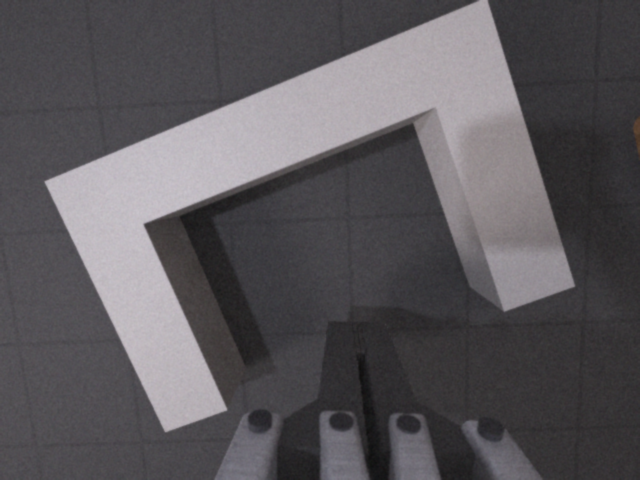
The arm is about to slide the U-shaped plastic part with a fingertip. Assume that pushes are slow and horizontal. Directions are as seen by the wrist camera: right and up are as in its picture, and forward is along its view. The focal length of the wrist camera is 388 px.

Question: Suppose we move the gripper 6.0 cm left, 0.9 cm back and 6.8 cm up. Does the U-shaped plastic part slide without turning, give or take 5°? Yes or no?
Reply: No

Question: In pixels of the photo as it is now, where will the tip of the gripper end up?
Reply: (146, 120)

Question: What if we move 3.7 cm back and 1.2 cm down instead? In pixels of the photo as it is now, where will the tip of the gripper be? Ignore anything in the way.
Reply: (370, 457)

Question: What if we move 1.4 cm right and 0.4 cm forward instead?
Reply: (398, 347)
